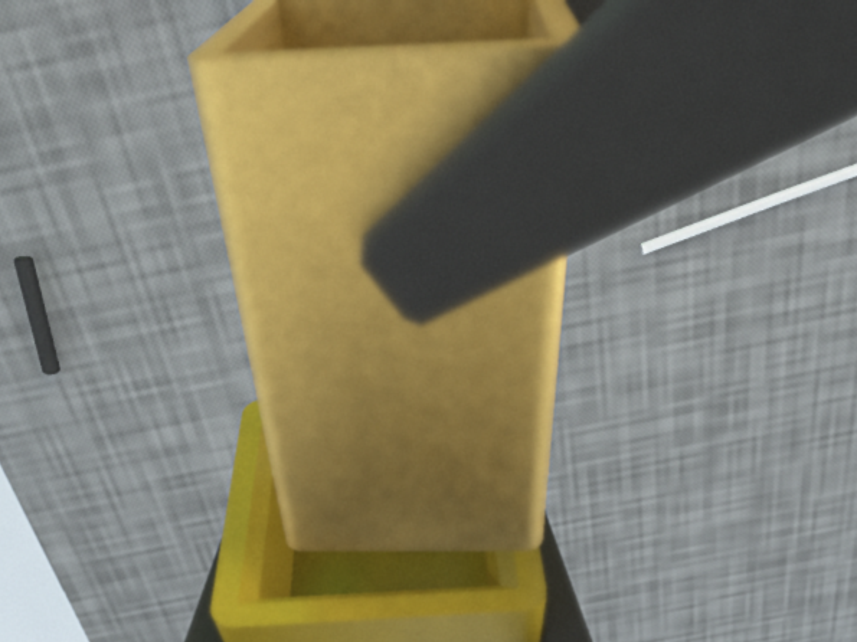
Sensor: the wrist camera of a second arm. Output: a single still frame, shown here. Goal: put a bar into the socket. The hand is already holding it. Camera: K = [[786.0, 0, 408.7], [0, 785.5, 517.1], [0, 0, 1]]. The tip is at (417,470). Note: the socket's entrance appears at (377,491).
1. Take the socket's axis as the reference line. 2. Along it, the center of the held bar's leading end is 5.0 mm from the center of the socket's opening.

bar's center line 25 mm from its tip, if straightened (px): (406,307)

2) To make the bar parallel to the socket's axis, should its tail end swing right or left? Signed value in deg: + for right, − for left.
-1

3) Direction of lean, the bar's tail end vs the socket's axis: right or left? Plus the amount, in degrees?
1° right
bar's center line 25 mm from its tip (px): (408,288)

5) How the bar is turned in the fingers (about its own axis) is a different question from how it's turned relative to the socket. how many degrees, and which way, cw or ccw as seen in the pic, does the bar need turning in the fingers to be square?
4° ccw

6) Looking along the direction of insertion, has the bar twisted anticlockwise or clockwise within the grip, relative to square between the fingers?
clockwise

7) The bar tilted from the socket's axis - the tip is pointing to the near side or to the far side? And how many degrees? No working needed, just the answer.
9° to the near side

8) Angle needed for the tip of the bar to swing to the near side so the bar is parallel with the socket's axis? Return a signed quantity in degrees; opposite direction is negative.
-9

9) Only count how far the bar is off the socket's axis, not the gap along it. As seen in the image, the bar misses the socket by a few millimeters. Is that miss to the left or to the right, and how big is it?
To the right, 5.6 mm

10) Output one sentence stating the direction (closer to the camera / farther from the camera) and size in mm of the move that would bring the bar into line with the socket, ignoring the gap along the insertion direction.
Move it 1.6 mm farther from the camera.

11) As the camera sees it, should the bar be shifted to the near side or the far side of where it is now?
the far side

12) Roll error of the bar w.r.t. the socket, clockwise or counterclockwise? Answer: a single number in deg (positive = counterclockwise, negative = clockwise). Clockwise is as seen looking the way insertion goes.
-4

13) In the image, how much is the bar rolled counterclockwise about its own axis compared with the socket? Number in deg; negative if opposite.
-4
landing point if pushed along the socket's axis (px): (419,496)

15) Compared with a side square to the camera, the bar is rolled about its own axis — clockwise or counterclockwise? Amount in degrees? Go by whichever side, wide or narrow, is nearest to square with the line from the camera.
4° clockwise
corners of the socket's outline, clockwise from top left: (275,421), (479,408), (501,576), (255,590)
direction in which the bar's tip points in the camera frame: [0.05, 0.75, 0.66]
